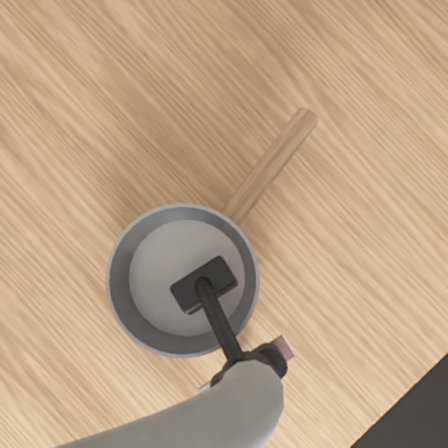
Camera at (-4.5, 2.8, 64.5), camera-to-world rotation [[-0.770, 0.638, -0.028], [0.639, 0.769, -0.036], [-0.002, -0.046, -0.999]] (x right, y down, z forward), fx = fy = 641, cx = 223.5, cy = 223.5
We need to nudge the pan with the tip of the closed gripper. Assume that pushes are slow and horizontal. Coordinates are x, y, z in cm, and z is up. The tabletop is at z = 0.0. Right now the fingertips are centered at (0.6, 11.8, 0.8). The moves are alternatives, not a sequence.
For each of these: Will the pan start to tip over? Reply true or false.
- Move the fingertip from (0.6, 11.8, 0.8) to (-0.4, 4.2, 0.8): false
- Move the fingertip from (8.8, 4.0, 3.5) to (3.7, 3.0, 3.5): false
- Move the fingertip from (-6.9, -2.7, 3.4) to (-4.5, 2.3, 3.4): false
